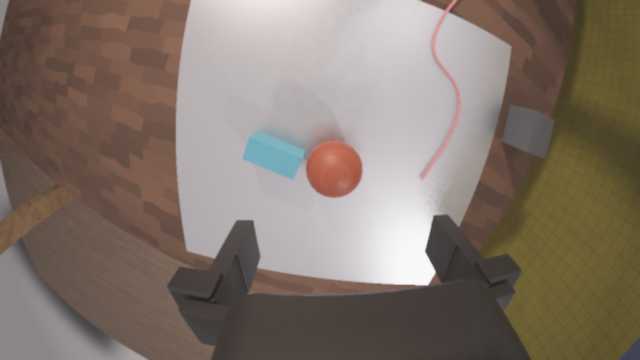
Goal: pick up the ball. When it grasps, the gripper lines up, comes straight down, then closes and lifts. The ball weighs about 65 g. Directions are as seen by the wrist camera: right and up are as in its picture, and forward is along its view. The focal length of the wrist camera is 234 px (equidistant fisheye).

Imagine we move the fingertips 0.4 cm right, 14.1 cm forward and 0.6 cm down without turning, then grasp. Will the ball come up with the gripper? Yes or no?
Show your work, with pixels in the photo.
Open fingertips: (295, 212) and (374, 210)
Their height above the table: 4.2 cm
Way in: clear.
Between the pads: nothing. They close 0.5 cm to the side of it.
Answer: No

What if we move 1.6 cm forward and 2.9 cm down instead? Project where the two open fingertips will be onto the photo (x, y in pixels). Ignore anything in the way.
(267, 279) and (412, 274)

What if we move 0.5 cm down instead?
(257, 248) and (427, 242)

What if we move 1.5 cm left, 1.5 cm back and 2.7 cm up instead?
(213, 183) and (414, 180)

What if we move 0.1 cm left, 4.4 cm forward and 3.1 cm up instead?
(272, 176) and (399, 174)
